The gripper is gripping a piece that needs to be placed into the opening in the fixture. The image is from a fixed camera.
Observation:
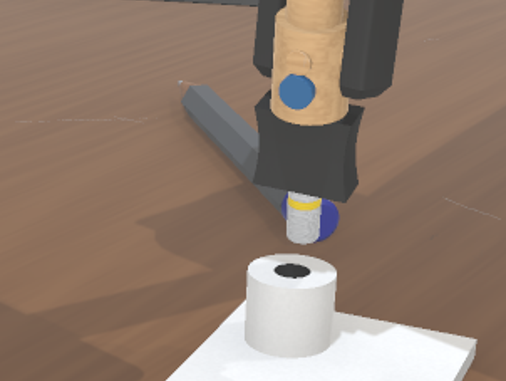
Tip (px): (302, 235)
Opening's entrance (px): (292, 270)
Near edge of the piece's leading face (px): (302, 244)
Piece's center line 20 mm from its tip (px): (307, 139)
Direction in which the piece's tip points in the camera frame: [0.02, 0.79, 0.62]
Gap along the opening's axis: 0.0060 m
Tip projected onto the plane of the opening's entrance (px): (300, 265)
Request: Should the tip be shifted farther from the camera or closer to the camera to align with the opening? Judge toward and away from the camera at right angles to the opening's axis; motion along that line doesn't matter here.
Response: Closer
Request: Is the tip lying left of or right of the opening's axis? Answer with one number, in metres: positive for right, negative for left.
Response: +0.0015
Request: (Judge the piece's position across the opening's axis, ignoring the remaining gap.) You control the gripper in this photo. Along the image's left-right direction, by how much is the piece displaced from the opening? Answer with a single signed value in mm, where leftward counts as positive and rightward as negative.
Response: -1.5 mm
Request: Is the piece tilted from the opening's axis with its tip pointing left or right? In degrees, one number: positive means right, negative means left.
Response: +1
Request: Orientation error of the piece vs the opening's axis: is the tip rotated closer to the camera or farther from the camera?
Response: Farther
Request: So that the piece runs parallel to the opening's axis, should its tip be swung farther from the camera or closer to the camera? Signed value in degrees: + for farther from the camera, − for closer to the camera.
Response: -11
